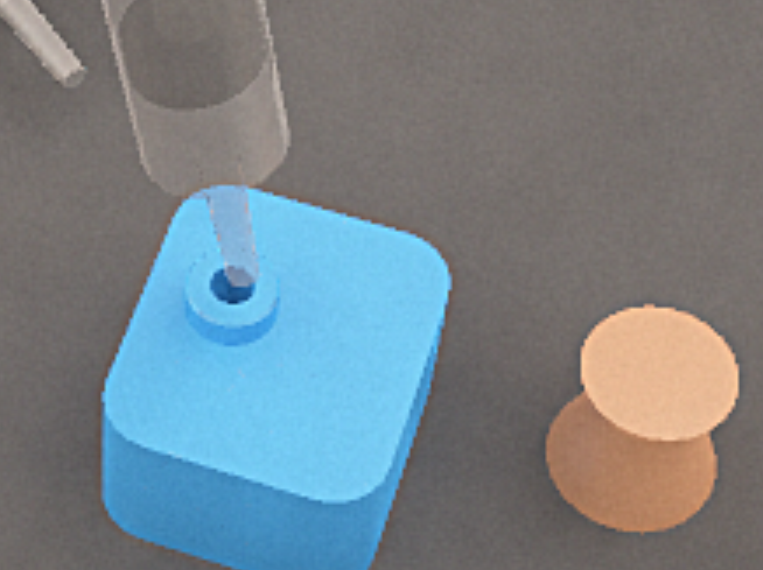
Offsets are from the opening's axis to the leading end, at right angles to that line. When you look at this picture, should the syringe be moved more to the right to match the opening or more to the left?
left

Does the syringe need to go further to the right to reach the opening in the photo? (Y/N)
N

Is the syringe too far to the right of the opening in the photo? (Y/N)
Y

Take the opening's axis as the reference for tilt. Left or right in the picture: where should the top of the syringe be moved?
Right

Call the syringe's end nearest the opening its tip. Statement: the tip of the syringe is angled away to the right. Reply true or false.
true

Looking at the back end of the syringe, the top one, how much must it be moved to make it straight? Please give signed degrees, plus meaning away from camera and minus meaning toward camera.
-7.0°

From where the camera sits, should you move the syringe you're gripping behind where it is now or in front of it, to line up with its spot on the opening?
Behind

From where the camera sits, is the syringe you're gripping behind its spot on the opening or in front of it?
In front

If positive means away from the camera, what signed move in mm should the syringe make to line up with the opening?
+2.8 mm
